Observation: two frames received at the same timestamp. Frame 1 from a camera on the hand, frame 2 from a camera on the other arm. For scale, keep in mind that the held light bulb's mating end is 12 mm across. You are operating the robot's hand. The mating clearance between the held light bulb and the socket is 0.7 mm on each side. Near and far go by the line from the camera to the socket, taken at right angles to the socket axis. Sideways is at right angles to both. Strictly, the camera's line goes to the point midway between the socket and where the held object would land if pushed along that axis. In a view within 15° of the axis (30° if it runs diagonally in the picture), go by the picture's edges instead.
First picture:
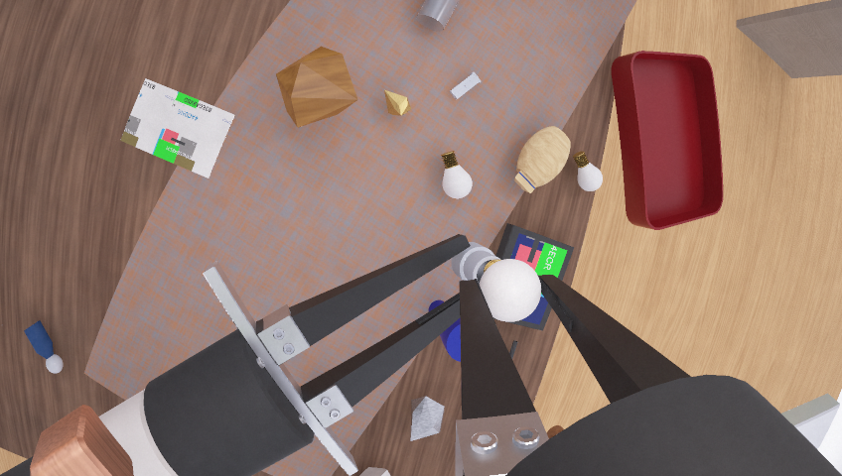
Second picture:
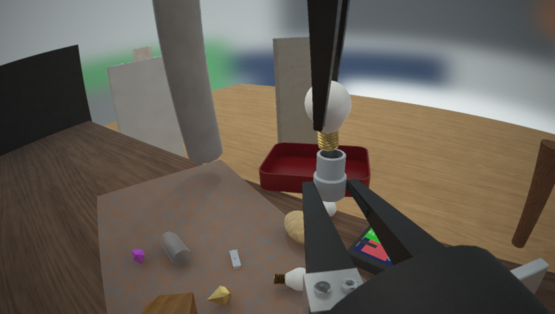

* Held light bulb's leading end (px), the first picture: (496, 271)
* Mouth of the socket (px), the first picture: (490, 274)
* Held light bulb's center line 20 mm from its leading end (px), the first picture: (506, 285)
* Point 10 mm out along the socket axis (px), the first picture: (499, 280)
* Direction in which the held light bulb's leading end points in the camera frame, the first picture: [-0.04, -0.20, 0.98]
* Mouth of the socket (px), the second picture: (331, 153)
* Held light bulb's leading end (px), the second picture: (328, 145)
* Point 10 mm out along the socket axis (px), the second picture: (332, 137)
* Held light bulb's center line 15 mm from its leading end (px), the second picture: (328, 122)
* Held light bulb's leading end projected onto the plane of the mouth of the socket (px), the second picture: (327, 152)
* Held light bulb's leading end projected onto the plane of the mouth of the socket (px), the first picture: (492, 269)

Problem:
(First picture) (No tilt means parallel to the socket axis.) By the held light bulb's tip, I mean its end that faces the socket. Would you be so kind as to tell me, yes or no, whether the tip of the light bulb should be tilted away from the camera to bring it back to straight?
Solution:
No

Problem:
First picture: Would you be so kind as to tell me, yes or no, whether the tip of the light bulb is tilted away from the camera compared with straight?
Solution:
Yes

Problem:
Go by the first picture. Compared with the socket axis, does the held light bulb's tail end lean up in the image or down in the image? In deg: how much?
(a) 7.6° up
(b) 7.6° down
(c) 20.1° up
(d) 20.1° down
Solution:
b

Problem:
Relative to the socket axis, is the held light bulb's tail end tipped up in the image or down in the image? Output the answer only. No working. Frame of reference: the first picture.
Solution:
Down
